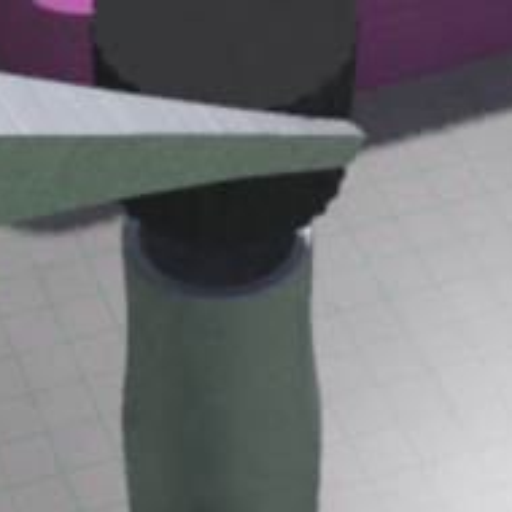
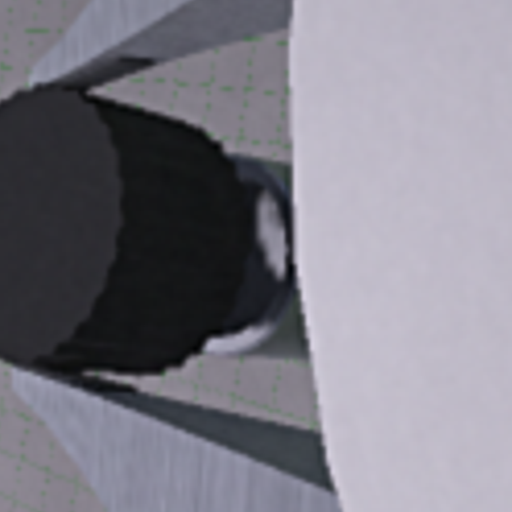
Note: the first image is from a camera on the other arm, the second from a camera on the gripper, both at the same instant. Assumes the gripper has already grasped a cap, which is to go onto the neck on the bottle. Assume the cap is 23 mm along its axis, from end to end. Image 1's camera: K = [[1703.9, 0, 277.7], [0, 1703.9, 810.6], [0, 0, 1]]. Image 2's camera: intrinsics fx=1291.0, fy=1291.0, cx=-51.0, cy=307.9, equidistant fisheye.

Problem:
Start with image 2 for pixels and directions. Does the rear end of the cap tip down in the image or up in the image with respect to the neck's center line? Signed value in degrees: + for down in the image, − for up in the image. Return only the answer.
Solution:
-3
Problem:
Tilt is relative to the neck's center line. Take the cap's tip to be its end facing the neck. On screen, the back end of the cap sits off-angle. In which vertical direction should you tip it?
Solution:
Down
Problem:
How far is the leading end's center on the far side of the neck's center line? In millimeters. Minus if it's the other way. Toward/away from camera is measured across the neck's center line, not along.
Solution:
1.2
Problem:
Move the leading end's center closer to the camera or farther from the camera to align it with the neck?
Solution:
Closer
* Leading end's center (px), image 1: (223, 158)
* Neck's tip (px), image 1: (217, 231)
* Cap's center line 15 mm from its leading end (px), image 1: (224, 68)
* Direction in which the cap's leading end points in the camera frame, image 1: [-0.04, 0.45, 0.89]
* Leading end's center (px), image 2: (151, 246)
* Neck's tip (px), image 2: (220, 254)
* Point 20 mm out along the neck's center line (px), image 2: (118, 242)
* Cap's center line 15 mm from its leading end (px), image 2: (68, 230)
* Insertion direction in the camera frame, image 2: [0.80, 0.05, 0.59]
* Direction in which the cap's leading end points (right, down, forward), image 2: [0.80, 0.10, 0.59]
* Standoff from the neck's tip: 12.5 mm
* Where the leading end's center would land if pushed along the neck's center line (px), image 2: (214, 253)
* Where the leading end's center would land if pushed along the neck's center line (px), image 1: (224, 228)
